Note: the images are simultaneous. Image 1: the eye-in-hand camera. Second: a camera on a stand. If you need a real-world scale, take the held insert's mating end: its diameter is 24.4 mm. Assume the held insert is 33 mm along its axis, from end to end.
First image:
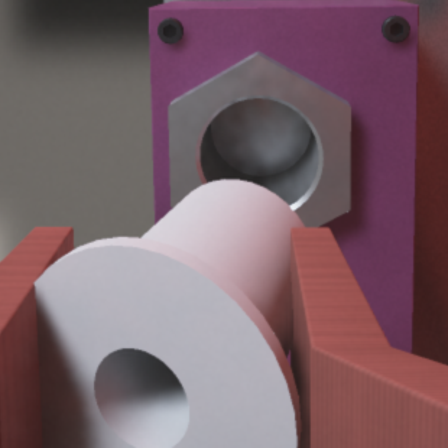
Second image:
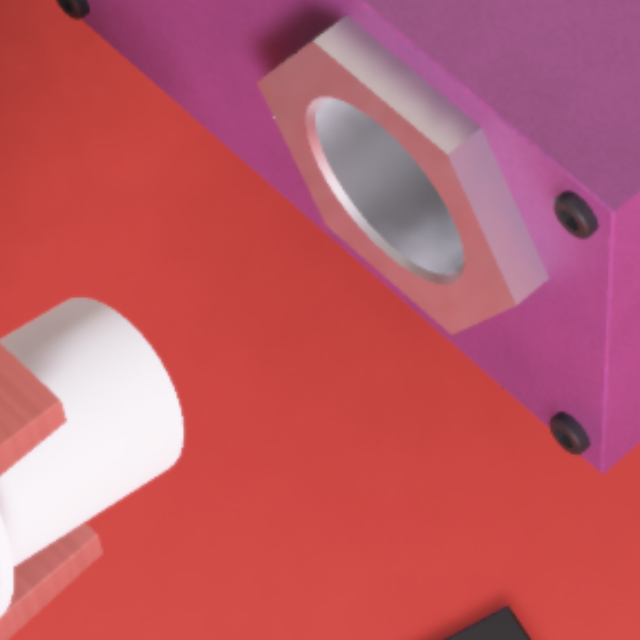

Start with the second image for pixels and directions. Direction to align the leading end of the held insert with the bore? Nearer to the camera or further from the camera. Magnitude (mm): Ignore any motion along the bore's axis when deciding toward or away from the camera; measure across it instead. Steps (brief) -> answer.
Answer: The second image: leading end at [116, 385], bore at [384, 191]
The first image: leading end at [238, 255], bore at [258, 158]
Let g be the gap along the axis, d the offset away from the second image's camera, and s the offset downward in the second image
s ≈ -2.0 mm
In the second image it looks 41.0 mm out along the axis: 0.93 g + 0.37 d = 41.0
In the first image it looks -2.2 mm across the axis (right is positive): 0.92 d + 0.39 s = -2.2
Solving: g = 44.7 mm, d = -1.5 mm
Answer: further, 1.5 mm
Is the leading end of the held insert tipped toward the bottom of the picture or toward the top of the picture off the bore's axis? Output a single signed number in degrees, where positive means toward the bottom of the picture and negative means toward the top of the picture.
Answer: 6
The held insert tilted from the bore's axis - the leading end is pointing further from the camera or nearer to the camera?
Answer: further
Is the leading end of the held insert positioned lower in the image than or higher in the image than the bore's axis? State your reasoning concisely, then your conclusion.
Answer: Leading end at [116, 385], bore at [384, 191]
Gap along the axis ≈ 44.7 mm
Pushed straight in, it lands at [378, 176]
Its miss has a component of 15.4 px toward the top of the picture
Scale that way ≈ 7.72 px/mm
Offset = 15.4 / 7.72 = 2.0 mm
Answer: higher
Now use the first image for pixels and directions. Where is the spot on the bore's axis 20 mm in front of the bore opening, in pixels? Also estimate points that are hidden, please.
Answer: [256, 190]
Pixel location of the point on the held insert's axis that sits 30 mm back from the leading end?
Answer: [152, 381]
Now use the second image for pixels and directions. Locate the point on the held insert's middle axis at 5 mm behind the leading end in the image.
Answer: [85, 403]
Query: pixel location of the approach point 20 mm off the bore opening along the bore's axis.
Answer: [270, 282]
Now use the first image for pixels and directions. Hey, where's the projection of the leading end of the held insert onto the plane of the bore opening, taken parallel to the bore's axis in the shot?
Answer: [248, 162]
